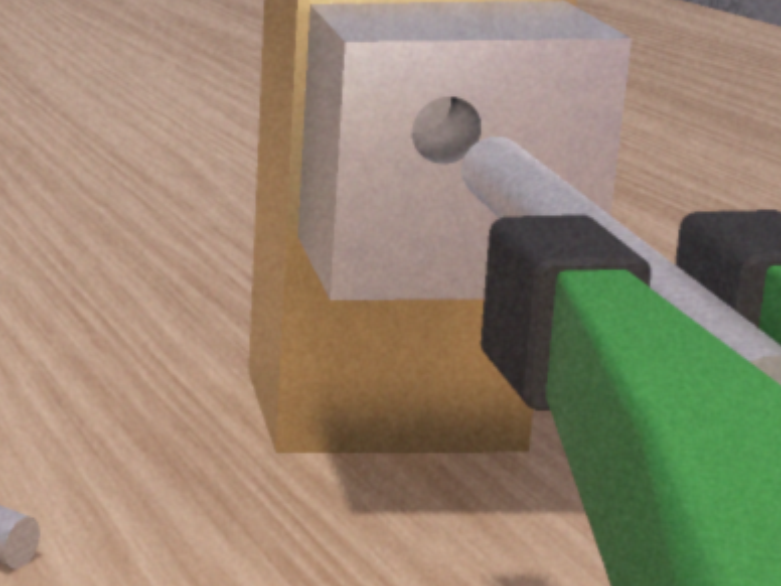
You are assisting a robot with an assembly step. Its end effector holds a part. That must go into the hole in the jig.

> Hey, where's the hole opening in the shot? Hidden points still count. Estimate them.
(446, 130)
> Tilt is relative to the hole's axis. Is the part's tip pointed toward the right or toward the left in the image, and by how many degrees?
Toward the left, 2°
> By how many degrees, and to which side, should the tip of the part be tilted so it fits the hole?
2° to the right
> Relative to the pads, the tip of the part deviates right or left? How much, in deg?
0°
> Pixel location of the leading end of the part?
(493, 167)
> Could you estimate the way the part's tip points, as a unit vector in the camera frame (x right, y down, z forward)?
[0.00, -0.33, 0.94]
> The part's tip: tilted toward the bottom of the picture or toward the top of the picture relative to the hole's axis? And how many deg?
down, 1°
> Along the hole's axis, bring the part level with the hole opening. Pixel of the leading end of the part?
(447, 121)
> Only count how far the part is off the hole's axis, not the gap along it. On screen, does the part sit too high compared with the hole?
Yes
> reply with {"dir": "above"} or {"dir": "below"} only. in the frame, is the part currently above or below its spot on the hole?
{"dir": "above"}
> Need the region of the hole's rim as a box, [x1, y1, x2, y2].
[411, 96, 481, 163]
